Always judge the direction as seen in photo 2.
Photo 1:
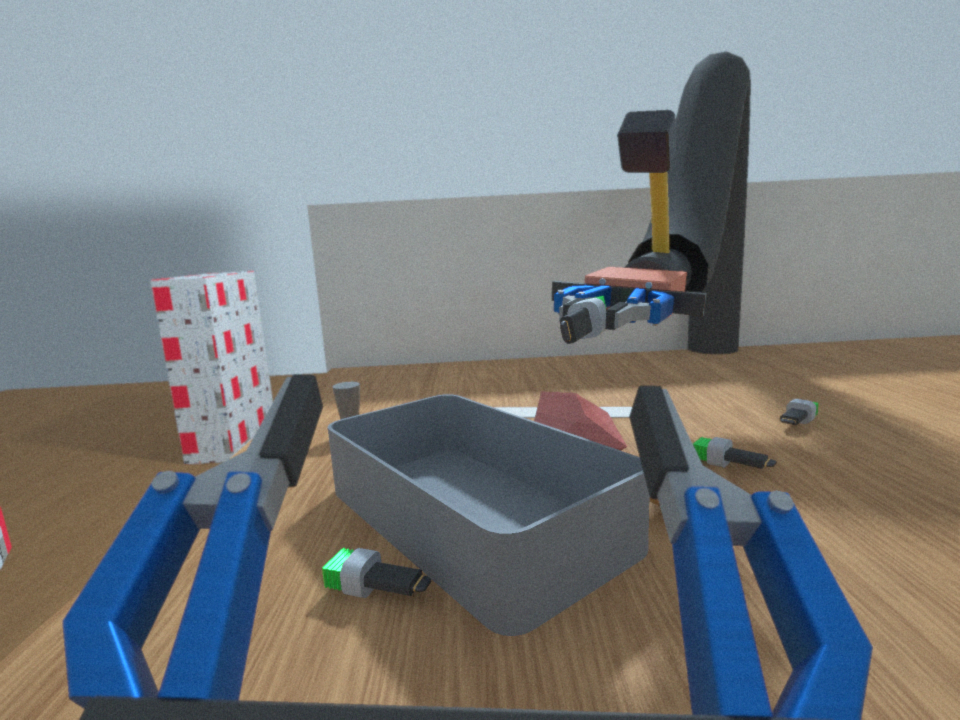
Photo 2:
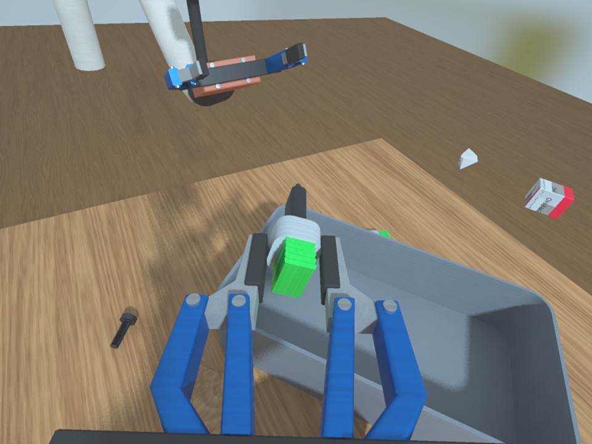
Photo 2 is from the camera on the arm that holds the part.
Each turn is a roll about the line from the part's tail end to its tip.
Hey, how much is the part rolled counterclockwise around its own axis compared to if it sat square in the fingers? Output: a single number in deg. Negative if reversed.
-16
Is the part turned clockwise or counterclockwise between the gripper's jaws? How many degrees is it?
Clockwise, 16°
